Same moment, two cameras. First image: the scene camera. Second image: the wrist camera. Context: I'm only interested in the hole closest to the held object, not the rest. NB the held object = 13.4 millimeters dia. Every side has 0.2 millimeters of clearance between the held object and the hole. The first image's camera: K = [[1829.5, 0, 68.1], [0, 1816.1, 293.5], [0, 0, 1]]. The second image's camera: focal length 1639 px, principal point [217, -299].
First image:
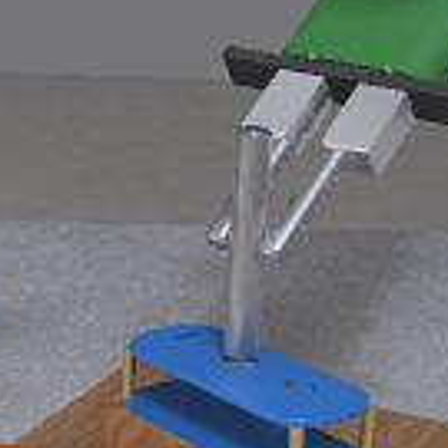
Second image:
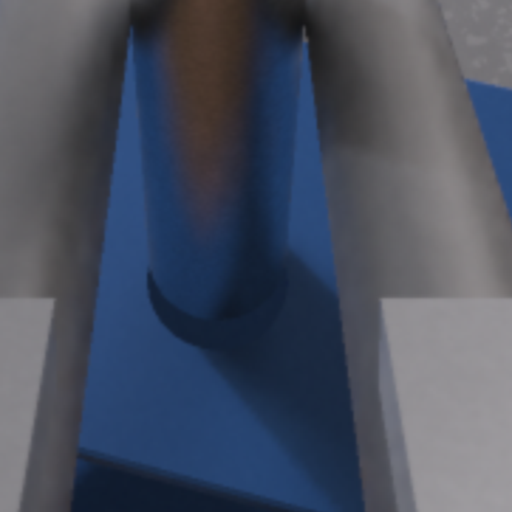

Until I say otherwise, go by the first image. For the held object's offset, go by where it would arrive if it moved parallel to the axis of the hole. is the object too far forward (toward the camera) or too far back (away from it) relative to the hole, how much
too far forward, 1.0 mm

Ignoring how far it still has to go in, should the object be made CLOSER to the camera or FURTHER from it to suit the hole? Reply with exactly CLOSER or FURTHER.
FURTHER

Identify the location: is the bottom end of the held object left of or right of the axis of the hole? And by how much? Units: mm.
left, 0.6 mm
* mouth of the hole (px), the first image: [240, 360]
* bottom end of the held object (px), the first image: [239, 356]
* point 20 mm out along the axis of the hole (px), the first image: [244, 311]
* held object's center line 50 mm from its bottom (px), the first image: [247, 230]
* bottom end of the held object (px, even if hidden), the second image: [217, 258]
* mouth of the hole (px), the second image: [217, 279]
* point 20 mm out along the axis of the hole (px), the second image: [217, 190]
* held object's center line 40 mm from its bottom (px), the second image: [217, 55]
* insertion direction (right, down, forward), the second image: [0.00, 0.66, 0.75]
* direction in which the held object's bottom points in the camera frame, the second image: [0.00, 0.66, 0.75]
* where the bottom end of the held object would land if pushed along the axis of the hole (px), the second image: [217, 267]
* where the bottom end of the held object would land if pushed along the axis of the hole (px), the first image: [239, 361]
